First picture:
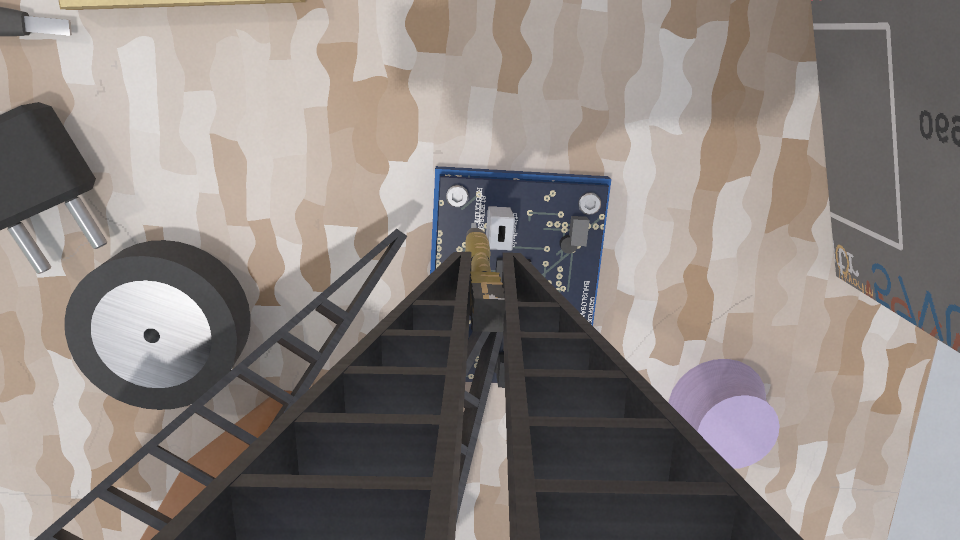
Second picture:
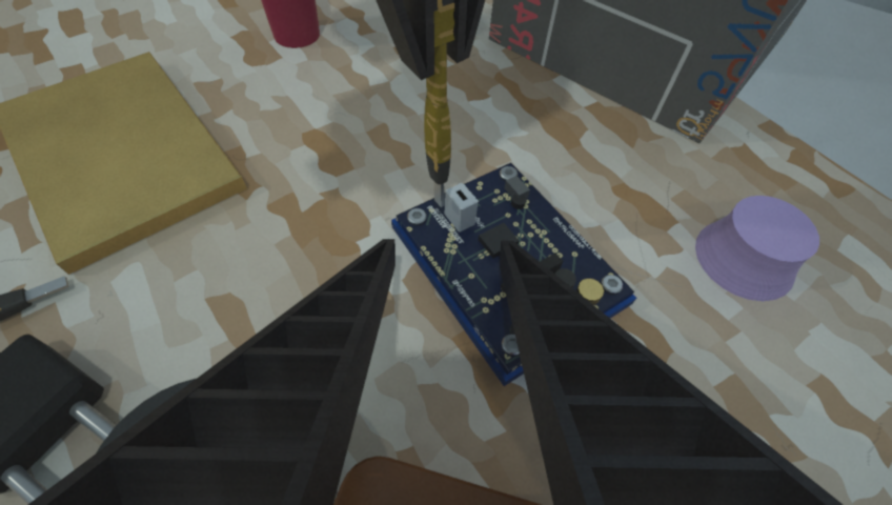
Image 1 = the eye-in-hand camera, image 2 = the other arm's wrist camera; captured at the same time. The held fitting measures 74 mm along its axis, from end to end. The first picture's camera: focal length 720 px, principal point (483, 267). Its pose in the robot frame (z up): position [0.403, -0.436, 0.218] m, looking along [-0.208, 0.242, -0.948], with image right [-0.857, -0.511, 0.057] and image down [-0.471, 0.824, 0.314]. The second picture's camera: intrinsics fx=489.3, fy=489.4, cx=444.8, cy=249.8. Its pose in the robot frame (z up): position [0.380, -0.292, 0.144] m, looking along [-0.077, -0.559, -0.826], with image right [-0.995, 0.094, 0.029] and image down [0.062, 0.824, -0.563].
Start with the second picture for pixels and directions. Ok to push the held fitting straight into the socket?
Not yet. Tilt the held fitting's tail end 2.2 deg to the right and 2.3 deg nearer to the camera, pivoting on its tip. Shift the held fitting 7.2 mm to the right and 4.1 mm further from the camera. Then push it straight in.
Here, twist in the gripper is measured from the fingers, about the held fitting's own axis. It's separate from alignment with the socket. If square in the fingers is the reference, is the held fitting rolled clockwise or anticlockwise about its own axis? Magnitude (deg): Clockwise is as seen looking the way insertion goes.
clockwise, 2.1 deg
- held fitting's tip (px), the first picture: (473, 229)
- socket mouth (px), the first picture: (501, 233)
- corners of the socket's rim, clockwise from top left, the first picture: (499, 225), (505, 226), (504, 241), (497, 241)
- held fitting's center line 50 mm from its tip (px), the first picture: (482, 278)
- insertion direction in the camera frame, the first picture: [-0.06, -0.31, 0.95]
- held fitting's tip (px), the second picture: (439, 202)
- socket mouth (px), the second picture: (461, 195)
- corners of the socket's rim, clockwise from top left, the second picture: (455, 191), (460, 189), (467, 198), (463, 200)
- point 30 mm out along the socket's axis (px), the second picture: (467, 124)
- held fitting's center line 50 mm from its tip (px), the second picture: (435, 64)
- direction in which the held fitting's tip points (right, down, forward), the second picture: [0.01, 0.60, 0.80]
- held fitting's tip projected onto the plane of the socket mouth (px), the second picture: (439, 203)
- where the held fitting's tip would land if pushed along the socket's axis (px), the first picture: (473, 229)
